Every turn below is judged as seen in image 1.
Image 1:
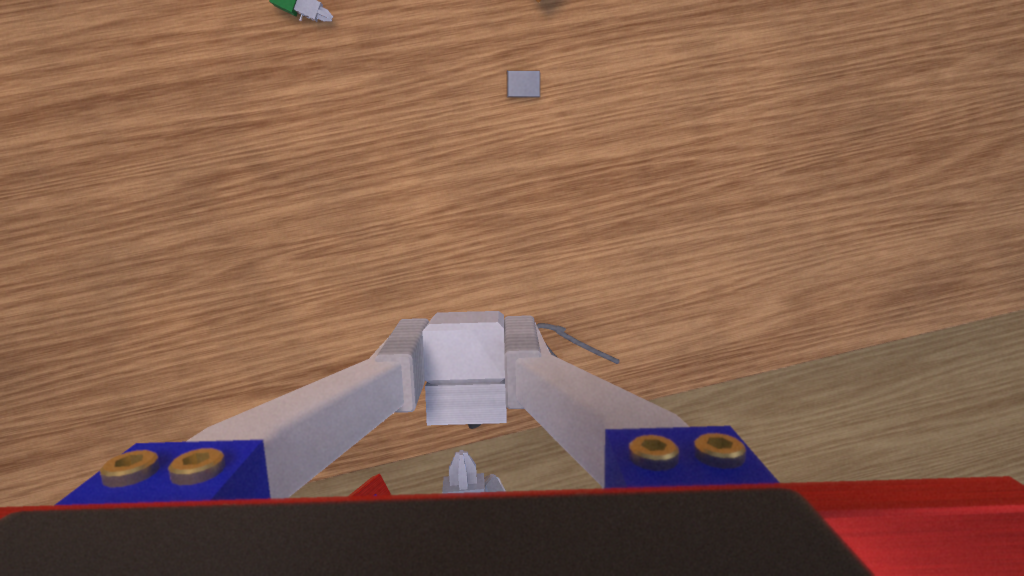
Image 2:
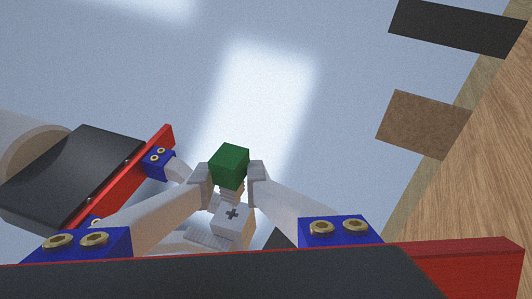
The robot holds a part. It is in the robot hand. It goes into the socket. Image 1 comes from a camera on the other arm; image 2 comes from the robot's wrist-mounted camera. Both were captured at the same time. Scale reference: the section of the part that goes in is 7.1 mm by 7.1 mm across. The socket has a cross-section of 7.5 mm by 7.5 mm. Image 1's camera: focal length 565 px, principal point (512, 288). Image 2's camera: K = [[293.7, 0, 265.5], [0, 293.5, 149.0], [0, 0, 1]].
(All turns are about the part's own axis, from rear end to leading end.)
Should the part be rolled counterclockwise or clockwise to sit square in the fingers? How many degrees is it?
26 degrees clockwise
